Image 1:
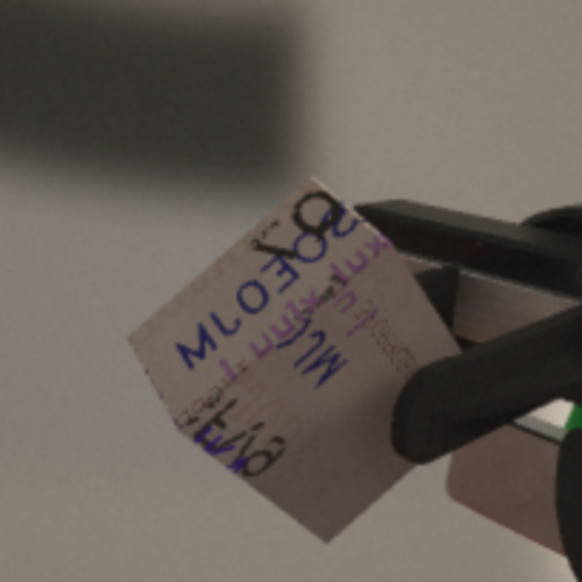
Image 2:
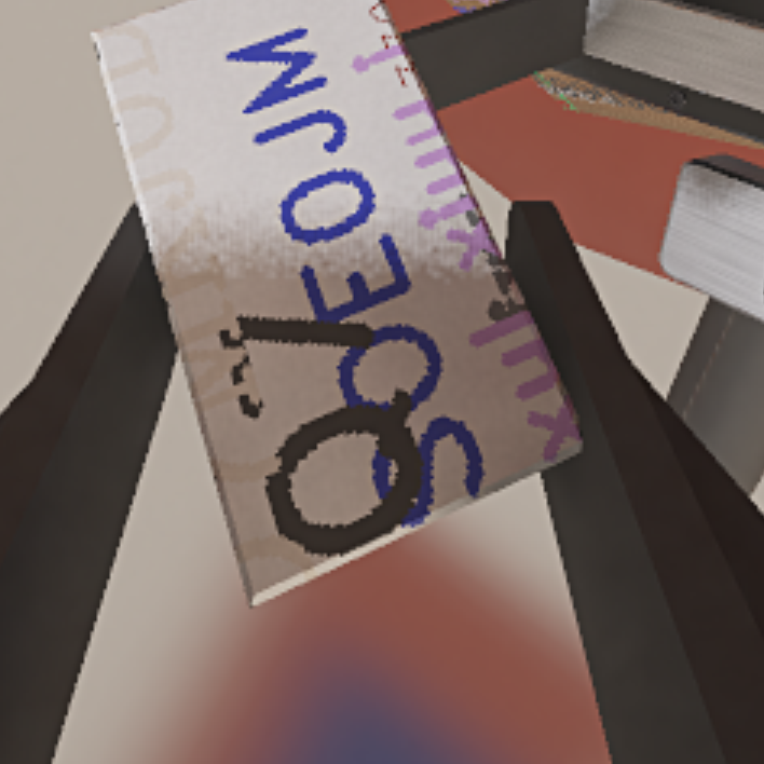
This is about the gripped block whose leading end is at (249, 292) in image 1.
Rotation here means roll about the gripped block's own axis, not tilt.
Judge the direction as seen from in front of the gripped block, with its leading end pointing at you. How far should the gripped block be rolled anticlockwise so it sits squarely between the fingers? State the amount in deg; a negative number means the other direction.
22
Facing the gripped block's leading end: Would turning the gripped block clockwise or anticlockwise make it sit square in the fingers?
Anticlockwise
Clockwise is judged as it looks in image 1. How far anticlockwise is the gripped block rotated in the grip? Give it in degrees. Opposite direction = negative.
-22
